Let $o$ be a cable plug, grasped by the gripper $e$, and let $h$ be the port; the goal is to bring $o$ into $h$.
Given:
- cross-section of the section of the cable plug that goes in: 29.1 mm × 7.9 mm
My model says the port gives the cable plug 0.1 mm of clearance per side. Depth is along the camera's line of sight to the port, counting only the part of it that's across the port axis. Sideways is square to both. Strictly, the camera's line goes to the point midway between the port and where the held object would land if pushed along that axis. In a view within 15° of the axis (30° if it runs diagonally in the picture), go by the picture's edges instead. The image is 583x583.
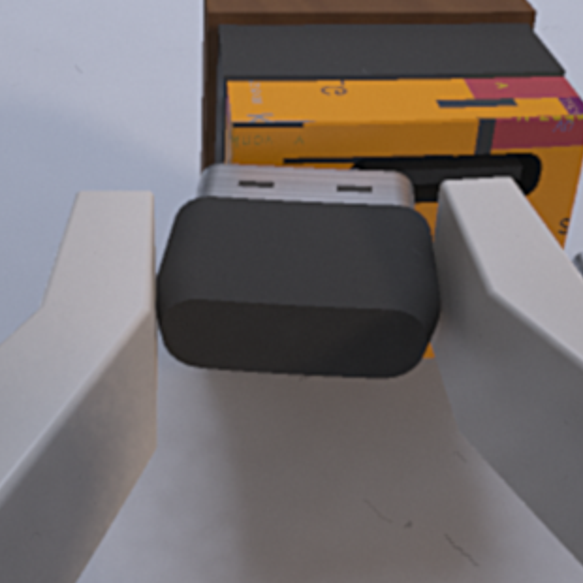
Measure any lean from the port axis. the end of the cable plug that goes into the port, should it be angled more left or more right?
left
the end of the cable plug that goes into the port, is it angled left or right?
right
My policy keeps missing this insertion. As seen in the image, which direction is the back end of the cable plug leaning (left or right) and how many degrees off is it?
Left, 7 degrees
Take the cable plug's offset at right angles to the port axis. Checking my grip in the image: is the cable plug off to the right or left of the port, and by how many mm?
Left, 19.2 mm
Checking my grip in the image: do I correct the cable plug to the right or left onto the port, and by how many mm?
Right, 19.2 mm
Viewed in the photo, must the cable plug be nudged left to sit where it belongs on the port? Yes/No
No
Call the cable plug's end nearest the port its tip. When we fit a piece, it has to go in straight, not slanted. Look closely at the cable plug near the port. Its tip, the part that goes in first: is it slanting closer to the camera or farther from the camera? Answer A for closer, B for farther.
B
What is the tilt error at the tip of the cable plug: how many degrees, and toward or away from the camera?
6° away from the camera
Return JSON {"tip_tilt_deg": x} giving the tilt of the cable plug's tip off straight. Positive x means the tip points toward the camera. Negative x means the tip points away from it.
{"tip_tilt_deg": -6}
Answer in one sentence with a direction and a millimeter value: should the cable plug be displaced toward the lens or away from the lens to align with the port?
It should be displaced 8.3 mm away from the lens.
